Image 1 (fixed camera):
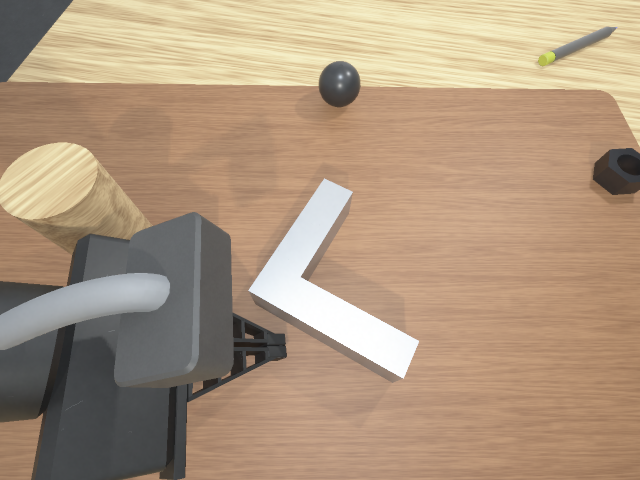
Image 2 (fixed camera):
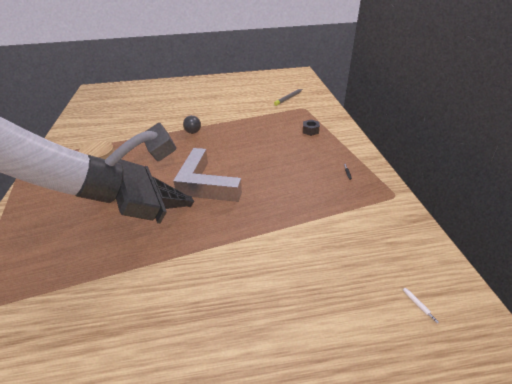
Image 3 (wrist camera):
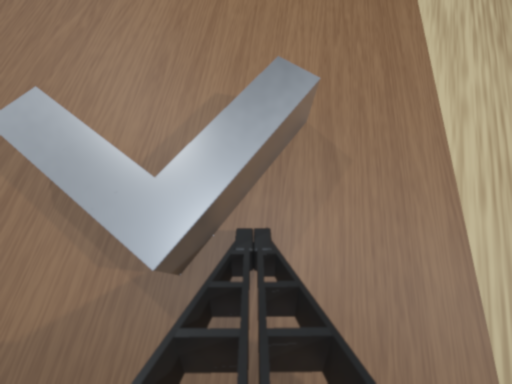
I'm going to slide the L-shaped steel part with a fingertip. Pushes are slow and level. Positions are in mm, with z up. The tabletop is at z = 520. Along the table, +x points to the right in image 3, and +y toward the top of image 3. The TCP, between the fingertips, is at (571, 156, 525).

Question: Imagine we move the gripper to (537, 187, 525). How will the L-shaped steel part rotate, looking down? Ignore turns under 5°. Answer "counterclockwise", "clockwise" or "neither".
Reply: neither
